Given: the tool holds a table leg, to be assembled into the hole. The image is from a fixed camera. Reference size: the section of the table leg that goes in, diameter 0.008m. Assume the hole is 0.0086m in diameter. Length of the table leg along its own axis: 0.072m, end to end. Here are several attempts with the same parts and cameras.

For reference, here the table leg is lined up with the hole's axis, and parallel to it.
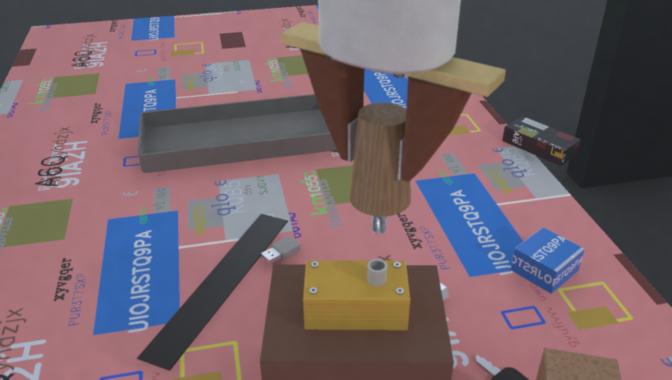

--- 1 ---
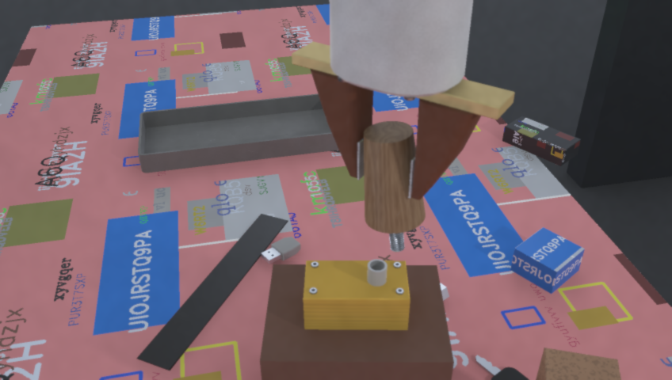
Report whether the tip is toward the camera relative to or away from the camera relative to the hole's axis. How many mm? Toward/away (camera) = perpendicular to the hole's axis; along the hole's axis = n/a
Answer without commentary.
toward, 3 mm
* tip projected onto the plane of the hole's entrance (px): (396, 270)
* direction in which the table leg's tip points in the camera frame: [0.11, 0.85, 0.51]

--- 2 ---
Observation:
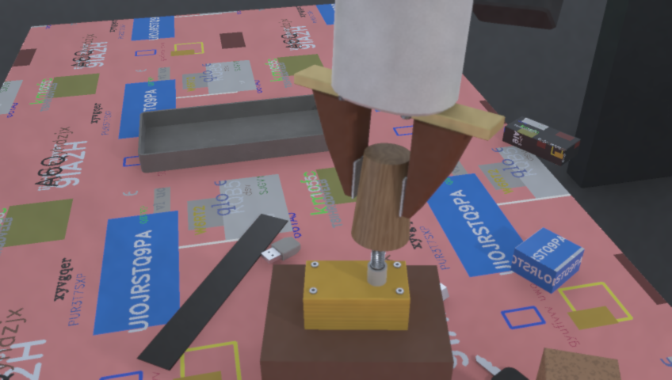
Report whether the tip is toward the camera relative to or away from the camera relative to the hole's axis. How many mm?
0 mm
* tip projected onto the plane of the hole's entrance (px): (377, 265)
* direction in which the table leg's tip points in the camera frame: [-0.05, 0.86, 0.51]

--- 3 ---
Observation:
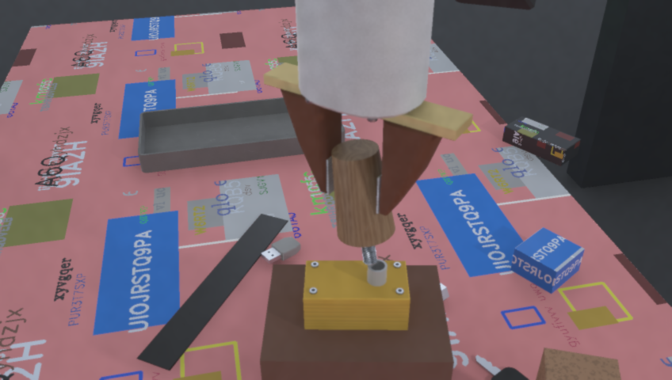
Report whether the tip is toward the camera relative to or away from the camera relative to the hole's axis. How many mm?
away, 1 mm
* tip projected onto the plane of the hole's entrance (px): (370, 264)
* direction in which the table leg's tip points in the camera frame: [0.14, 0.86, 0.50]

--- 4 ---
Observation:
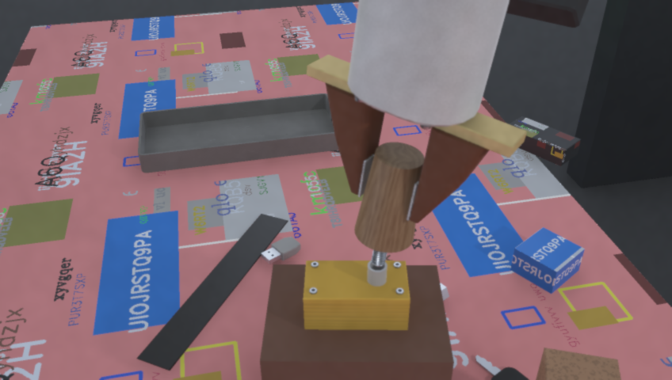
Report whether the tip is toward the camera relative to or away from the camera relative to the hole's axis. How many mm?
toward, 4 mm
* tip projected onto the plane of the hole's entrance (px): (377, 270)
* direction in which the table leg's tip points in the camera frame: [-0.11, 0.80, 0.58]
